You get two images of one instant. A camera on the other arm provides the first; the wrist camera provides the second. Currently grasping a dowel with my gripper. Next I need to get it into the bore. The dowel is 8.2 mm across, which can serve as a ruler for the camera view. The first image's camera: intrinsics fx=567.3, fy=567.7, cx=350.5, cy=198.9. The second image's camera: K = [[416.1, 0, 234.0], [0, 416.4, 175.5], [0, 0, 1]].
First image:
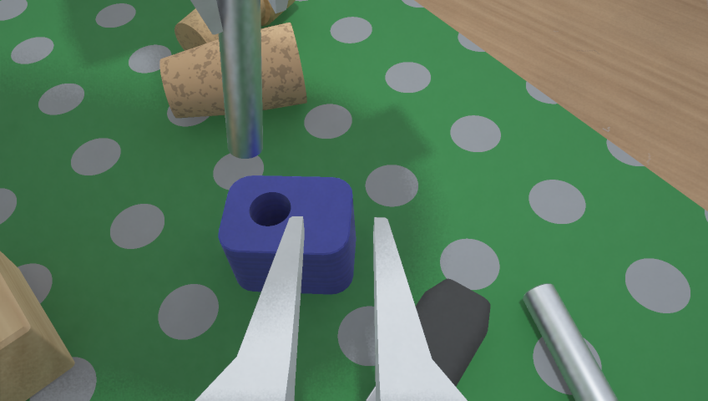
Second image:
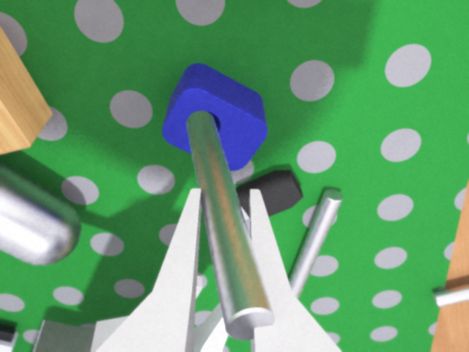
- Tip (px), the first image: (245, 147)
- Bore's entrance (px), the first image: (270, 208)
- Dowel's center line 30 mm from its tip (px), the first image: (239, 36)
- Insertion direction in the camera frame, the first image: [0.05, 0.59, 0.81]
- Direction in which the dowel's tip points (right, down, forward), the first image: [-0.10, 0.66, 0.75]
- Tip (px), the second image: (200, 123)
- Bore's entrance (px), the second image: (204, 125)
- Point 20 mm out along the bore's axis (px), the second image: (201, 160)
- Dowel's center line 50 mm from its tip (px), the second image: (231, 249)
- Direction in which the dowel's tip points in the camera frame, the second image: [-0.19, -0.58, 0.79]
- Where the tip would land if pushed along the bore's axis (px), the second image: (202, 100)
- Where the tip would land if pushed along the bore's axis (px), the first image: (256, 184)

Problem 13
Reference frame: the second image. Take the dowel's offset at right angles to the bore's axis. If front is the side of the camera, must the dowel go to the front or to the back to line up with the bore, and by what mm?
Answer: To the back, 9 mm.

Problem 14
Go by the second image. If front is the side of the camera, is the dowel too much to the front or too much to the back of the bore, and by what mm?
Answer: Too much to the front, 9 mm.

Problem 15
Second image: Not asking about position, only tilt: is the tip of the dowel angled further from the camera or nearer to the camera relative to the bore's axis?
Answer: Further

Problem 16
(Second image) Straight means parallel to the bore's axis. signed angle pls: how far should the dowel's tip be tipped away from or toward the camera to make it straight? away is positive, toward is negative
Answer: -2°

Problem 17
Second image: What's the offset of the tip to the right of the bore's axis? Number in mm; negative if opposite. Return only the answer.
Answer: -1

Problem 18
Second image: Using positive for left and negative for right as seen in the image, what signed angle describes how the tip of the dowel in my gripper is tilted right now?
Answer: 10°

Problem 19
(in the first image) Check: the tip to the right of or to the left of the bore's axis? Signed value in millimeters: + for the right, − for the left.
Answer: -2

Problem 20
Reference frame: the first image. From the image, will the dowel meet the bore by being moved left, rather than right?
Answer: No
